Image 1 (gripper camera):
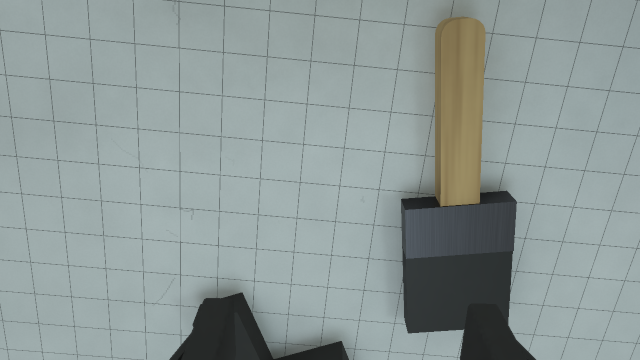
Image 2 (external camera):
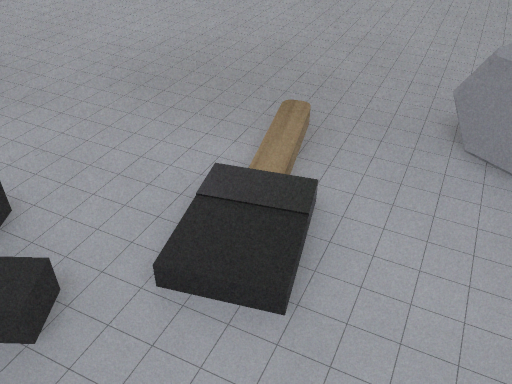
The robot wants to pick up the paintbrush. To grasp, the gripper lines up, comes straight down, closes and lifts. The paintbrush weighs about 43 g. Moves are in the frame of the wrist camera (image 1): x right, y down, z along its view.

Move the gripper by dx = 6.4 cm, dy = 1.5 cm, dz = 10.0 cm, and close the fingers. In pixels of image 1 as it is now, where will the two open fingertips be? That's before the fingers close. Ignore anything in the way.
(403, 296) and (536, 299)

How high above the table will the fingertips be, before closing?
2.0 cm

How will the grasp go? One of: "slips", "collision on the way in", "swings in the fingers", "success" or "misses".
misses
